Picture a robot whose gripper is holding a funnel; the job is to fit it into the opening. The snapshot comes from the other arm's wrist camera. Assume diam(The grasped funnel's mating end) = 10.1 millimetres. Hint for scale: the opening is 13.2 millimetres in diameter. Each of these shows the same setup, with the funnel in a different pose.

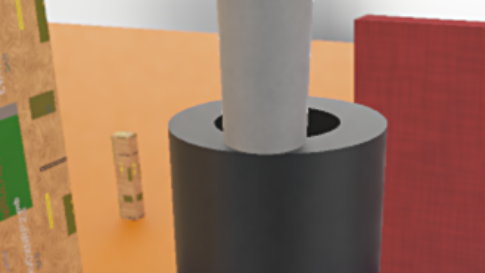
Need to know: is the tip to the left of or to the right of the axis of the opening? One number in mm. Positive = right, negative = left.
-1.3

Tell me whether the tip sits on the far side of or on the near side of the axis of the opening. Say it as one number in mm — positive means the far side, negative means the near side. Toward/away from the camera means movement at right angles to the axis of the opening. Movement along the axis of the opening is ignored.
-7.9
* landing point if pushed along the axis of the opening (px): (264, 143)
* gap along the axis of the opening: 0.5 mm

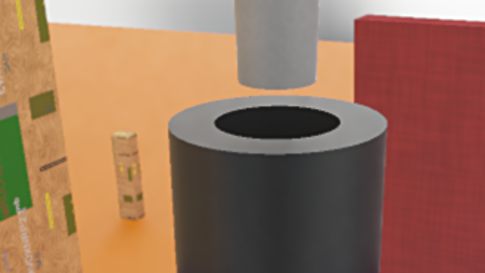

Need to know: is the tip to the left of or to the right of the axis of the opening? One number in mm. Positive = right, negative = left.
0.0

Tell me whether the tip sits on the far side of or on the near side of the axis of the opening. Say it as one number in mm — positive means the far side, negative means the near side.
0.0
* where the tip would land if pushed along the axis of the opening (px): (277, 121)
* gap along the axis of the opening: 4.2 mm
